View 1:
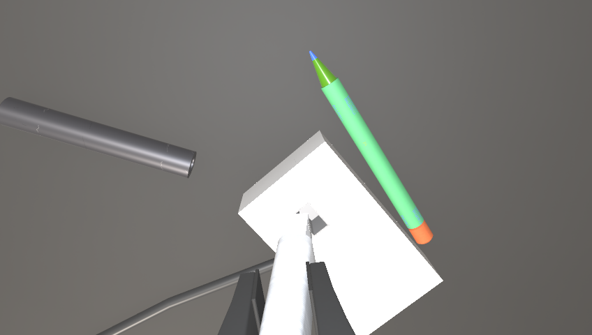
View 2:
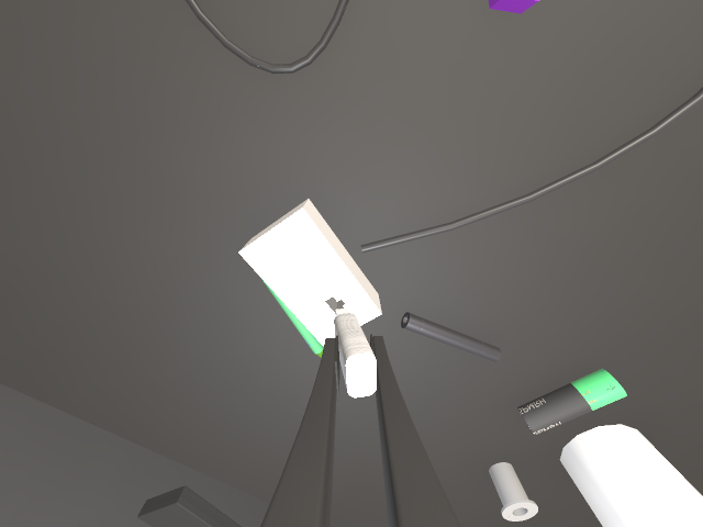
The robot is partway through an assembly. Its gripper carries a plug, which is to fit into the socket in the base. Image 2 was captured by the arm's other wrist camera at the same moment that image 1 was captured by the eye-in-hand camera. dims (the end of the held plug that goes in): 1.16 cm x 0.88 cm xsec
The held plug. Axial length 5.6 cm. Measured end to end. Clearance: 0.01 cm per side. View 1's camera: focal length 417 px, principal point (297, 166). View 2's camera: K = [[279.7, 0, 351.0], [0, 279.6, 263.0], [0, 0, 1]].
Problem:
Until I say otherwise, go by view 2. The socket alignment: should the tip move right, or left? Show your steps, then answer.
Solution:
Tip at (341, 318), socket at (335, 305)
Gap along the axis ≈ 9.9 mm
Pushed straight in, it lands at (342, 308)
Its miss has a component of 7.0 px right
Scale that way ≈ 1.7 px/mm
Offset = 7.0 / 1.7 = 4.1 mm
So: Left

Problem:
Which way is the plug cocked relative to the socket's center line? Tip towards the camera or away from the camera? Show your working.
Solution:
Tip at (341, 318)
50 mm back along its center line: (358, 367)
If it were straight, that would be at (339, 393)
The difference has a component of 22.9 px towards the camera
At about 1.89 px/mm, that's 22.9 / 1.89 = 12.1 mm
Its rear end leans asin(12.1 / 50) = 14° that way, so its tip points away from the camera
So: Away

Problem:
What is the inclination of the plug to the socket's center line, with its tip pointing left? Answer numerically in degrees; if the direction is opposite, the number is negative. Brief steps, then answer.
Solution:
Tip at (341, 318)
50 mm back along its center line: (358, 367)
If it were straight, that would be at (339, 393)
The difference has a component of 17.7 px right
At about 2.56 px/mm, that's 17.7 / 2.56 = 6.9 mm
Its rear end leans asin(6.9 / 50) = 8° that way, so its tip points left
So: 8

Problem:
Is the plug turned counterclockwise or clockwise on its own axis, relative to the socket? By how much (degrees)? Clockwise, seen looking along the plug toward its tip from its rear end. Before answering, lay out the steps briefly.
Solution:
Across its tip, its midline runs from (334, 319) to (349, 317)
Matched to the socket, that would run from (335, 323) to (348, 313)
So it's rolled about 32° clockwise
So: 32° clockwise

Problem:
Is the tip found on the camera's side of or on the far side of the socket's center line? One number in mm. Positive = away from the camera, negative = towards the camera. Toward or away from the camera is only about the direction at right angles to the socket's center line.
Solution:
1.8
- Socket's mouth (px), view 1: (311, 219)
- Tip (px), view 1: (301, 226)
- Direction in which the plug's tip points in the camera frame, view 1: [0.09, -0.49, 0.86]
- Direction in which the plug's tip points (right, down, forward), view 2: [-0.16, -0.18, 0.97]
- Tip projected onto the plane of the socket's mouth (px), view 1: (300, 215)
